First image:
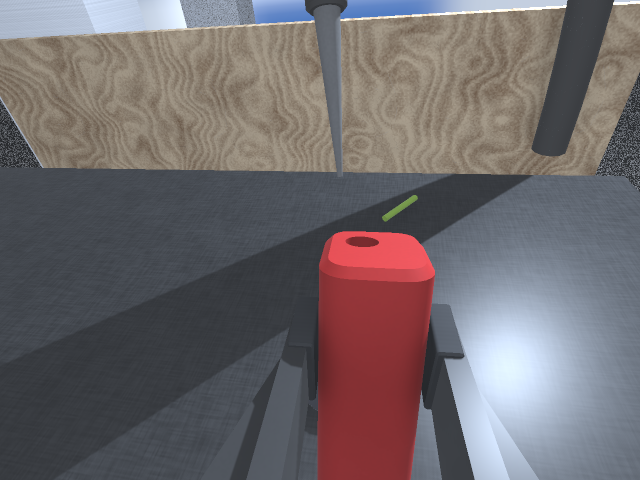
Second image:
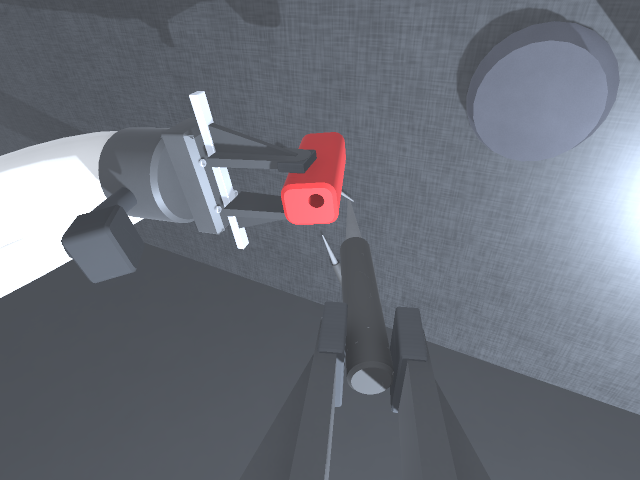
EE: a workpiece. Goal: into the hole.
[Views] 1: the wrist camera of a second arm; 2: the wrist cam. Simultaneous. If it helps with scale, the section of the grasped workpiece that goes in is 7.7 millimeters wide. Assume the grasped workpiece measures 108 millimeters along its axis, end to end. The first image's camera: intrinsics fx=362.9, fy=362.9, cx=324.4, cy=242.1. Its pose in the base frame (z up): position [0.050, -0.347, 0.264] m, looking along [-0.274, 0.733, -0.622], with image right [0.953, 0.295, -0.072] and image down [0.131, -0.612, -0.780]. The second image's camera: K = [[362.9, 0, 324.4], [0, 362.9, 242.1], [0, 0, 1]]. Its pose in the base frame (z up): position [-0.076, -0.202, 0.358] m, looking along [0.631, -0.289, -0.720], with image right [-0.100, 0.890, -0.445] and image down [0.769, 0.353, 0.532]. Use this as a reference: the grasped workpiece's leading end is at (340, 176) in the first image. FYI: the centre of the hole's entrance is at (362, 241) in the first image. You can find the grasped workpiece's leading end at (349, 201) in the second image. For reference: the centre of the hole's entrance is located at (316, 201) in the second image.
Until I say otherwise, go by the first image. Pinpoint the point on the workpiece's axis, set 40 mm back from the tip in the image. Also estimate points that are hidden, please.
(328, 33)
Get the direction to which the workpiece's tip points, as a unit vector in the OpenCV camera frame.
[0.09, 0.97, 0.20]
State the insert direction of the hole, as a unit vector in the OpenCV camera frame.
[-0.01, 0.95, 0.32]
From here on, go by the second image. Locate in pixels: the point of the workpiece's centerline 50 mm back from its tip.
(355, 254)
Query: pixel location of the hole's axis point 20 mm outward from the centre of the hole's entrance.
(311, 221)
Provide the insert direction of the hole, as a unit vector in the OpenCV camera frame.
[0.10, -0.60, 0.79]
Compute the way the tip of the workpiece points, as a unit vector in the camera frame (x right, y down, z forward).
[0.01, -0.50, 0.86]
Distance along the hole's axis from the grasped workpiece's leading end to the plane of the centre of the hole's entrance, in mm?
14.2 mm
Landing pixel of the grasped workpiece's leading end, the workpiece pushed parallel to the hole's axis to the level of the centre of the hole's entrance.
(350, 187)
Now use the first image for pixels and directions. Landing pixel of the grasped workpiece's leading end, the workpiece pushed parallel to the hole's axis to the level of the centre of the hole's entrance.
(338, 221)
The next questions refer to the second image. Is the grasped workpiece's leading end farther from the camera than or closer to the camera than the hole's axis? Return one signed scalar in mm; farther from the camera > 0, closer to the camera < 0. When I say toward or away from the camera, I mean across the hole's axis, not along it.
-11.8
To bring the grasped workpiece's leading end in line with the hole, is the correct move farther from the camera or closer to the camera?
farther
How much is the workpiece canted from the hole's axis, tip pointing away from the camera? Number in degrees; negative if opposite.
8
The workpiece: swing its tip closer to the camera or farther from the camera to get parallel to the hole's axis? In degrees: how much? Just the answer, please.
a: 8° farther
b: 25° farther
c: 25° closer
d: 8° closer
d
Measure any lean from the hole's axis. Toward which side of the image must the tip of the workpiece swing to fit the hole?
Right
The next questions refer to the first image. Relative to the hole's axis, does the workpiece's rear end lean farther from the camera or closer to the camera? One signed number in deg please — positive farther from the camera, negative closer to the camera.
6
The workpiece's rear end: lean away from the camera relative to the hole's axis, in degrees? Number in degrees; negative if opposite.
6
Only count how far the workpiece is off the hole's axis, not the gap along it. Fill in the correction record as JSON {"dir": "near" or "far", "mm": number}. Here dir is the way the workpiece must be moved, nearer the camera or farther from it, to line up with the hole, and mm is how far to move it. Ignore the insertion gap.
{"dir": "near", "mm": 19.5}
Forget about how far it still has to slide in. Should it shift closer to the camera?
Yes
